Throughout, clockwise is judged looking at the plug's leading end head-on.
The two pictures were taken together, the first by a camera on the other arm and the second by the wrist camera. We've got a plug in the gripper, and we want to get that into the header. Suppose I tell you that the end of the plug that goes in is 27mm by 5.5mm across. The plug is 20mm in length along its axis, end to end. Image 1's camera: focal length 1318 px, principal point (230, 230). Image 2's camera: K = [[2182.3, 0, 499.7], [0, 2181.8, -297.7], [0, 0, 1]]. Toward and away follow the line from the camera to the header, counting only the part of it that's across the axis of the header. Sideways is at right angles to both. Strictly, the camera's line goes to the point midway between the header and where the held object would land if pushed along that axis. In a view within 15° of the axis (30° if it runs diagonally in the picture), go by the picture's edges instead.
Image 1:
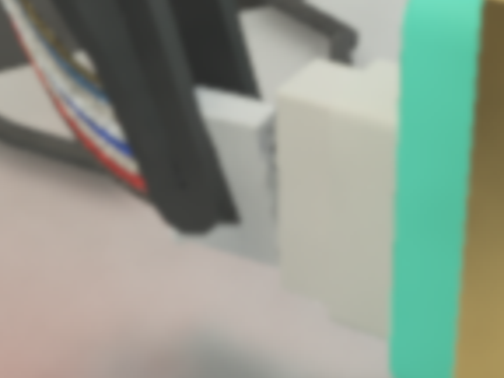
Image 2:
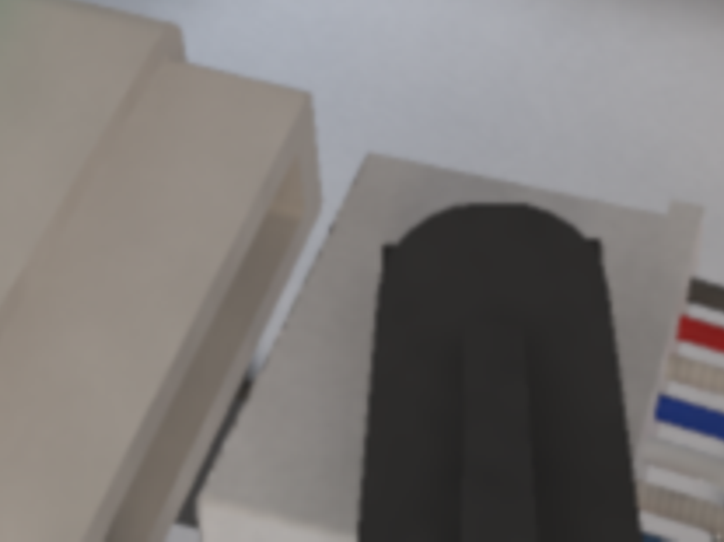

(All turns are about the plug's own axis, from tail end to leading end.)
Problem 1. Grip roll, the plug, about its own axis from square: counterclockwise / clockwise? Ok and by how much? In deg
9 degrees counterclockwise
